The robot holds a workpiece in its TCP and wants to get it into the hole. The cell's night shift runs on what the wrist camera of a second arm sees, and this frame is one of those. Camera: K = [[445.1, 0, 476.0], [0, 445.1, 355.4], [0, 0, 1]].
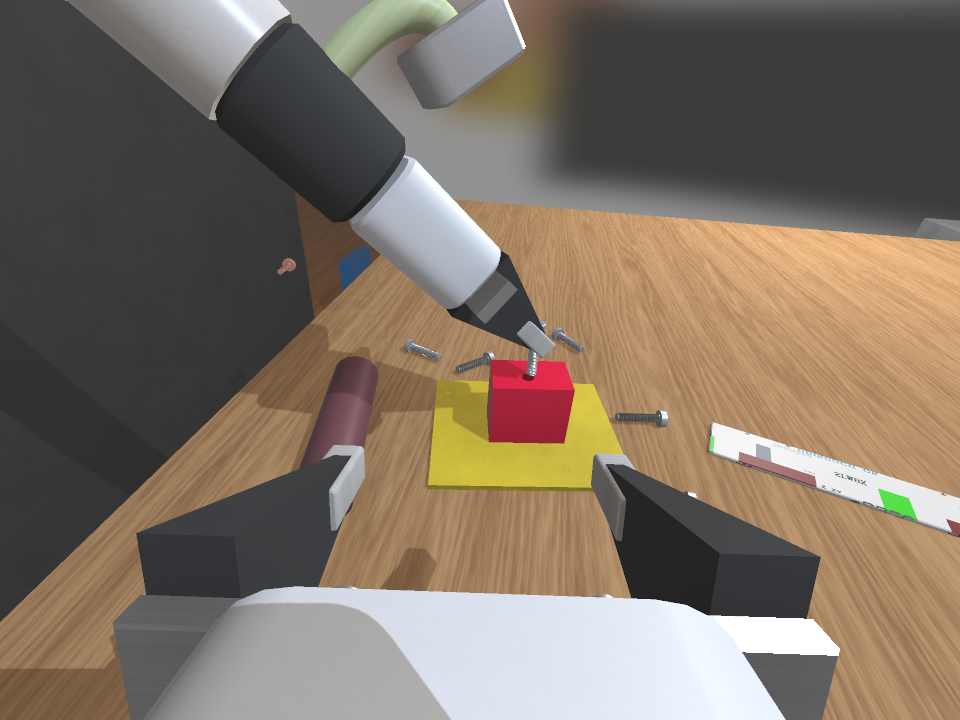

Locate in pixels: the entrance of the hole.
x=527, y=377
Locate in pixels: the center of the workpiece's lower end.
x=531, y=373
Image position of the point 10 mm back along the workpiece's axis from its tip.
x=532, y=358
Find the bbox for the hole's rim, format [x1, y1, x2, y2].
[521, 373, 534, 380]
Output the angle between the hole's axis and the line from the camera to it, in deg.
56°
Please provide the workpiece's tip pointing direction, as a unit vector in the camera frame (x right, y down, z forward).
[-0.02, 0.89, 0.46]
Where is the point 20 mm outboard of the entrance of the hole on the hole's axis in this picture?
x=531, y=348
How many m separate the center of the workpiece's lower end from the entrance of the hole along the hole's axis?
0.0025 m
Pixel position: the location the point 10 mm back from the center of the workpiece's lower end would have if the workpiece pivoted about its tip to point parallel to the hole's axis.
x=533, y=359
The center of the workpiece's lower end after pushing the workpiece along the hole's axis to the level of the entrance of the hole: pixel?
x=530, y=377
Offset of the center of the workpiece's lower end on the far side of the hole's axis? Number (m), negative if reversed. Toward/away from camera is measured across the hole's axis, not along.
+0.0008
